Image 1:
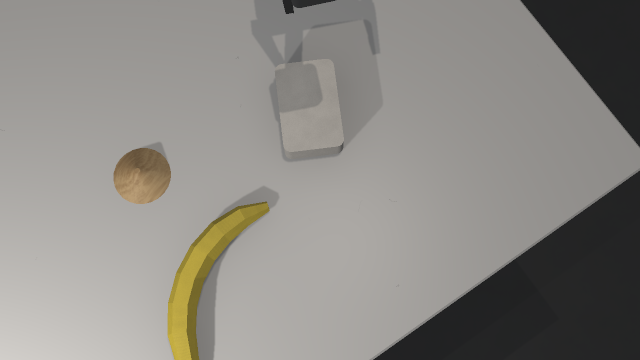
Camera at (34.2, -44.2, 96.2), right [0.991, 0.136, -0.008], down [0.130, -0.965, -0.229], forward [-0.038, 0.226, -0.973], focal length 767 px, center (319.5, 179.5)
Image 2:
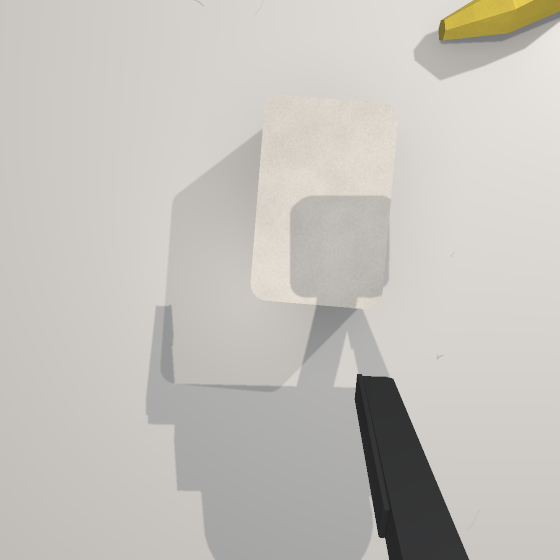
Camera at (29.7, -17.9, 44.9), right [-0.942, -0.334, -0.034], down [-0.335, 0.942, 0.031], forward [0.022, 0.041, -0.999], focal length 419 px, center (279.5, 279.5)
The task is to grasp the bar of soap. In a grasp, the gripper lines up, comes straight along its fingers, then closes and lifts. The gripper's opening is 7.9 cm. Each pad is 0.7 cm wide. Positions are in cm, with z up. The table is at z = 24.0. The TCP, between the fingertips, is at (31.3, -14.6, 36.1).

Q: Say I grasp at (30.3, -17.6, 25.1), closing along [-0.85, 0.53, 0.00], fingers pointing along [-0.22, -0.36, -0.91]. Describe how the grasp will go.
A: It slips out as the fingers close.
